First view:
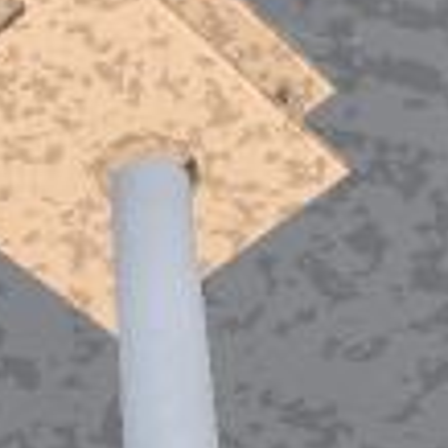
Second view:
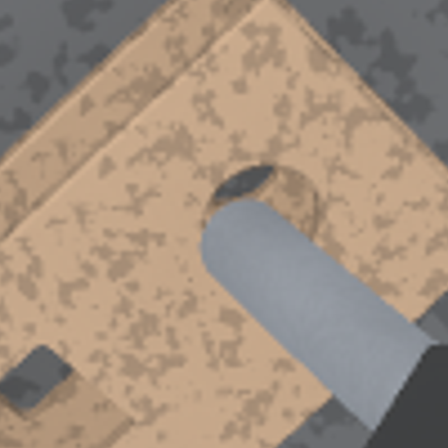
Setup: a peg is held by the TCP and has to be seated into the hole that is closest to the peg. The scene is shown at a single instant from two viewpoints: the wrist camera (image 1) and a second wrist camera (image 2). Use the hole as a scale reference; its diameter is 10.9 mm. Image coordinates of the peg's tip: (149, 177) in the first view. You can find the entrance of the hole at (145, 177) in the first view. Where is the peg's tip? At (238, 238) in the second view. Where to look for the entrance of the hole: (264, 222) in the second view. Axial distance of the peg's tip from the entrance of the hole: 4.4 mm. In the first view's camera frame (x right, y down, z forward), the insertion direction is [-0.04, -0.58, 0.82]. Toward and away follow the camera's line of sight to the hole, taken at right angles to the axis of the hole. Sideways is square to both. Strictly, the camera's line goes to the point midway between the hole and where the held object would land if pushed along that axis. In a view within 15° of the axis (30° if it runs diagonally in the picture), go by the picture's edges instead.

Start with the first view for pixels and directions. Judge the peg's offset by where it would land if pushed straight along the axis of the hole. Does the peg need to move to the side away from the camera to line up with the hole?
Yes

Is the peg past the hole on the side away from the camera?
No

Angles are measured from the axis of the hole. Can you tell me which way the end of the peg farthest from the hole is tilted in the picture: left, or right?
Right

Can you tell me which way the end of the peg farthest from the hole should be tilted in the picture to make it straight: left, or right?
Left

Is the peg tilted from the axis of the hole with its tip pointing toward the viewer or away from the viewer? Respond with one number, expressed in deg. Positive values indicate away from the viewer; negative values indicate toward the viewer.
-10

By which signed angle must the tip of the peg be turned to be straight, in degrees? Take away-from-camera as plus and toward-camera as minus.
+10°

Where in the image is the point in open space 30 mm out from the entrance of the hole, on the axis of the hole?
(141, 377)

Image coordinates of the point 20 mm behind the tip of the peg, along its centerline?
(162, 332)

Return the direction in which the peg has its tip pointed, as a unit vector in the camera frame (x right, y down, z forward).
[-0.10, -0.71, 0.70]

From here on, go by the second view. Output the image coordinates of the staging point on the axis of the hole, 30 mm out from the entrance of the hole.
(346, 375)

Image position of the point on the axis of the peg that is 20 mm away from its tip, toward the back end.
(329, 321)

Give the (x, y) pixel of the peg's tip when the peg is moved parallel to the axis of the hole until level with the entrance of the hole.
(229, 219)

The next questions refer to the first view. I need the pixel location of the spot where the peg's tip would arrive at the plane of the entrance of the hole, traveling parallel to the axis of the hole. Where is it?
(150, 152)

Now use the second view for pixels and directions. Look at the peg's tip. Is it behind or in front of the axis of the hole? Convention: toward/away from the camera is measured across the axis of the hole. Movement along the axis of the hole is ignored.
In front
